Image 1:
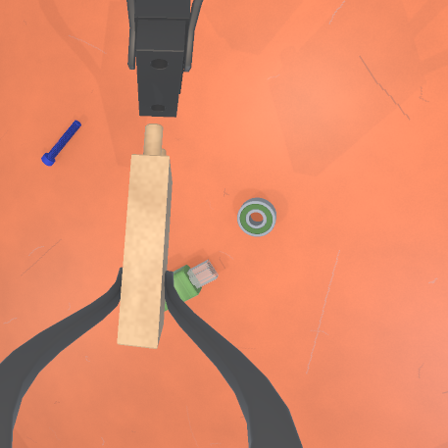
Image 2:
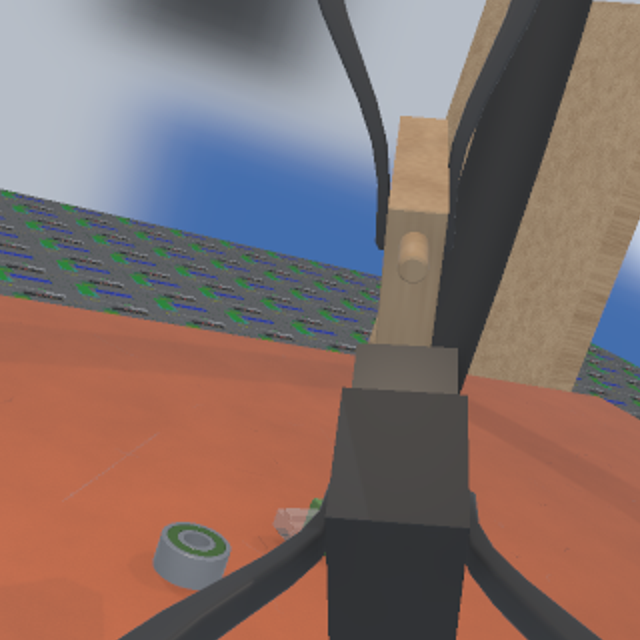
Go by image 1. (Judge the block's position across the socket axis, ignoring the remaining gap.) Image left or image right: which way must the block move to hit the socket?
Image left

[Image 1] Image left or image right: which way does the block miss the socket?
Image right

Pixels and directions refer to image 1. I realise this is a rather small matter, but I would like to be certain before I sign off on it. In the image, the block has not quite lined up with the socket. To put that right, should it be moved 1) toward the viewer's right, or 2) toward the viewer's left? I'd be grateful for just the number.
2

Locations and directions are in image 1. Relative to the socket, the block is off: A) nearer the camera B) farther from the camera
A

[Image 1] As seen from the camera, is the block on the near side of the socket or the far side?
near

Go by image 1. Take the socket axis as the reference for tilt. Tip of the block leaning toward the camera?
Yes

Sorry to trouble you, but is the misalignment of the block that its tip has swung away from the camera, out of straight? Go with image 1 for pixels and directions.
No
